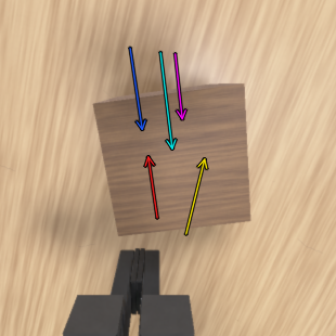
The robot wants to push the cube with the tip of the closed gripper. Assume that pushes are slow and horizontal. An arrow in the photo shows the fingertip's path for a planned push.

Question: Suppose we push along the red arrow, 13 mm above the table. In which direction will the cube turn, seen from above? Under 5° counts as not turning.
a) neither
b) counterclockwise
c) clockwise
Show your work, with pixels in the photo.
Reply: The push goes from (157, 218) to (148, 157).
In the photo, it goes mostly up.
The center of mass is at (172, 148). Projected to the push's height, it's at (171, 142).
The push's line passes left of the center of mass.
Pushing up, left of the center of mass, turns it clockwise.
Answer: c
